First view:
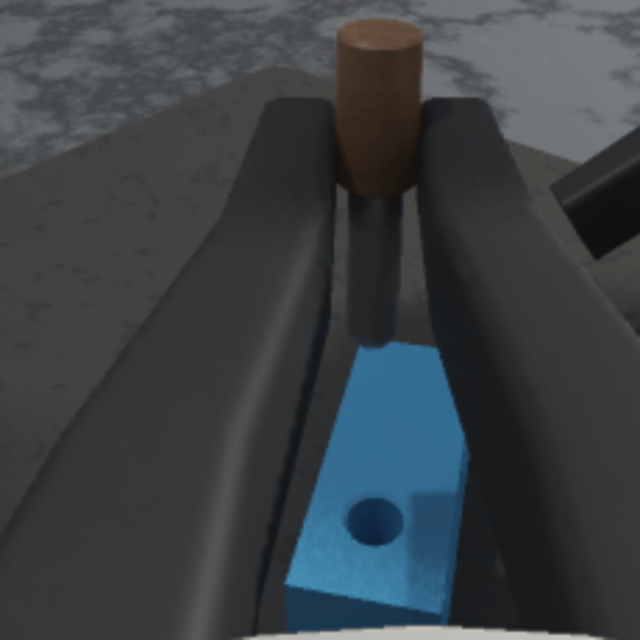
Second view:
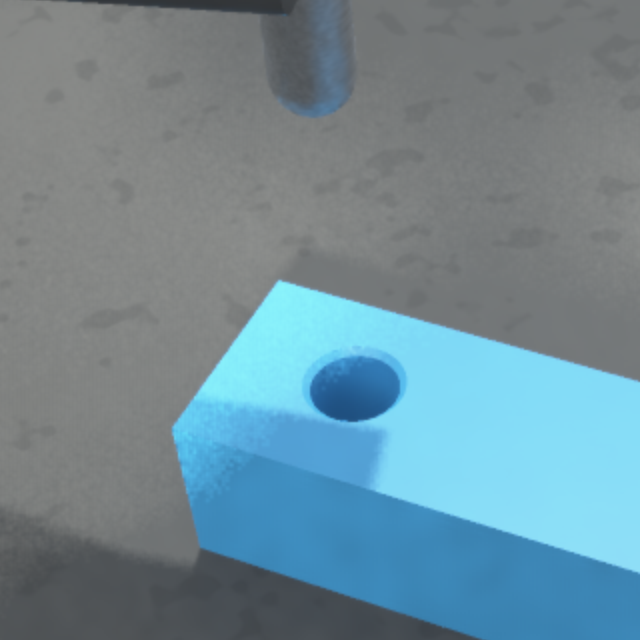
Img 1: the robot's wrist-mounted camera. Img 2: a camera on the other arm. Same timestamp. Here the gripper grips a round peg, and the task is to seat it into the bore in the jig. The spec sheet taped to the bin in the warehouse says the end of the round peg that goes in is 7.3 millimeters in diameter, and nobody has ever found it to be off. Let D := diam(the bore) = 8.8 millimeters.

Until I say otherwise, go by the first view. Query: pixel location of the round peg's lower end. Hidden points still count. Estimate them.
[371, 343]
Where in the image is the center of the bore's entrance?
[375, 517]
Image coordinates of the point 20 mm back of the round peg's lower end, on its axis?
[375, 216]
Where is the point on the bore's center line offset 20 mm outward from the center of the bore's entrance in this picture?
[375, 410]
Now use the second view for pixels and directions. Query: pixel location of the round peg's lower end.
[315, 107]
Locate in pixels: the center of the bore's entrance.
[354, 383]
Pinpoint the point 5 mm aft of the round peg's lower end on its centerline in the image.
[310, 57]
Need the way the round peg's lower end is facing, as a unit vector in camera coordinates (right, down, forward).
[-0.02, 0.64, 0.77]
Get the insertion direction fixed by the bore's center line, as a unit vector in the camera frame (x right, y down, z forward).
[0.00, 0.66, 0.75]
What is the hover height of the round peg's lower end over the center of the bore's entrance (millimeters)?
32.2
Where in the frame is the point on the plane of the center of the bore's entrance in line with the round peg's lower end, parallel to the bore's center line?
[348, 378]
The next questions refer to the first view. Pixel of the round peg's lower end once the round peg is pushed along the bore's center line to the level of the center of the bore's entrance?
[371, 521]
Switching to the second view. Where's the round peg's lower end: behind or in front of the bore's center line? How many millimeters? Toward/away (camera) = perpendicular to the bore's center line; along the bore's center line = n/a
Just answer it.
0.8 mm behind
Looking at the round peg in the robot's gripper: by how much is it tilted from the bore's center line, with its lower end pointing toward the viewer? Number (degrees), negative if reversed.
-1
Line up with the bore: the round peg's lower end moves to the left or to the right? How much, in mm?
0.5 mm right
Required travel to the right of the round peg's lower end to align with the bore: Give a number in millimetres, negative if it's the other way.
+0.5
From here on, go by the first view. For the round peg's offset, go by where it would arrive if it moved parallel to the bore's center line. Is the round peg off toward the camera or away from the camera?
toward the camera
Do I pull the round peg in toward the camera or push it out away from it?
Push it out away from the camera, 0.7 mm.
